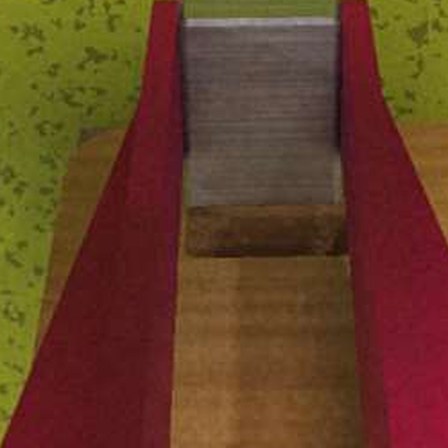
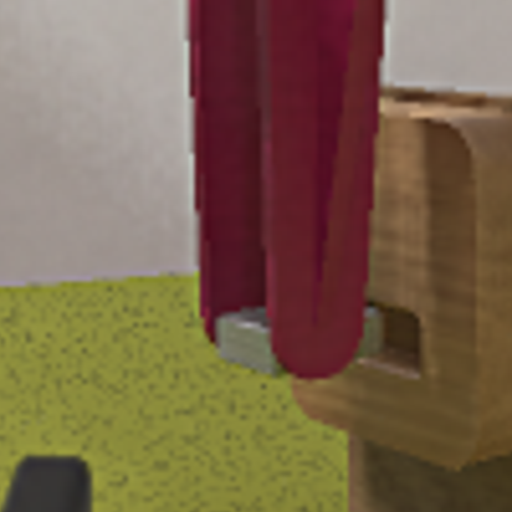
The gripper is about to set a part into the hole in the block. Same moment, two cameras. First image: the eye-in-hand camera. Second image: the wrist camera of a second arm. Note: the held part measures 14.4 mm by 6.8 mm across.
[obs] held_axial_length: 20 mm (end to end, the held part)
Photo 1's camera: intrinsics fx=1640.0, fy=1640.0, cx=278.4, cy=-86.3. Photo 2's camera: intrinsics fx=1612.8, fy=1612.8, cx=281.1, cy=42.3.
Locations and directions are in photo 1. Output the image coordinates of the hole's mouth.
(269, 222)
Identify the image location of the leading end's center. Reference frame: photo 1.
(262, 187)
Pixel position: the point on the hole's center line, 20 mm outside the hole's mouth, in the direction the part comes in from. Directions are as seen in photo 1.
(267, 46)
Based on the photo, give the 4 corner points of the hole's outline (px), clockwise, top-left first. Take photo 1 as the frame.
(186, 196), (352, 193), (358, 250), (182, 253)
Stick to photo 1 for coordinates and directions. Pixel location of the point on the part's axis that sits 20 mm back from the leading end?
(260, 2)
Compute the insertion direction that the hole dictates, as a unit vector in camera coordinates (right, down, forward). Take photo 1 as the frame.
[0.01, 0.90, 0.44]
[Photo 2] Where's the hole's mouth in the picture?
(381, 336)
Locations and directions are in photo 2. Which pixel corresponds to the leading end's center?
(352, 324)
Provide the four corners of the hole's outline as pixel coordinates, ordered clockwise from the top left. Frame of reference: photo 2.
(346, 298), (417, 315), (418, 375), (347, 354)
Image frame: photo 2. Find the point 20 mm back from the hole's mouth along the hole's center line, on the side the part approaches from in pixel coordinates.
(278, 358)
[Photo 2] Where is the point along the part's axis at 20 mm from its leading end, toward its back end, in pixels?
(245, 346)
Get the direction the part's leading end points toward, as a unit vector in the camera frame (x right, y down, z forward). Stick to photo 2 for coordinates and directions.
[0.79, -0.05, 0.61]
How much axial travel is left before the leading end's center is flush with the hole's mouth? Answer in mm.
6 mm
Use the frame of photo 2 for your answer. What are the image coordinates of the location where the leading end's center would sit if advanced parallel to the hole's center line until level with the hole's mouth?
(384, 317)
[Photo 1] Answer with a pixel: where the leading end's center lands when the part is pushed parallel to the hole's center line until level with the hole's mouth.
(263, 241)
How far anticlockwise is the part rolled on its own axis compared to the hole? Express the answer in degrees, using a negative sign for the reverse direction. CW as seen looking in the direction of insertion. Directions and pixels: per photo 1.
0
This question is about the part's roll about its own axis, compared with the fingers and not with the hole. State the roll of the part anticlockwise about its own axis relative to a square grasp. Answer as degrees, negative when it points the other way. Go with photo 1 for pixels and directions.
0
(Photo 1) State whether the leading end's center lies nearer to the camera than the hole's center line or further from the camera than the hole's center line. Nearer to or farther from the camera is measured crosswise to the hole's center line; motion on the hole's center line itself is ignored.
Nearer
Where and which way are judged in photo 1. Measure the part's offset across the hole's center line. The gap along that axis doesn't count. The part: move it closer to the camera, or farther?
Farther
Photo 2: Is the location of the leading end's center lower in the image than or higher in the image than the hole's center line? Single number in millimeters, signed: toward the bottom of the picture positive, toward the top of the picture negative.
-3
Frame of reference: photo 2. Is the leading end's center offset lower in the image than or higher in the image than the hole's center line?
Higher
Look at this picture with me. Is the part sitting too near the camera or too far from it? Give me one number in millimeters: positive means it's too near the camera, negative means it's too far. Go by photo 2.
+2 mm
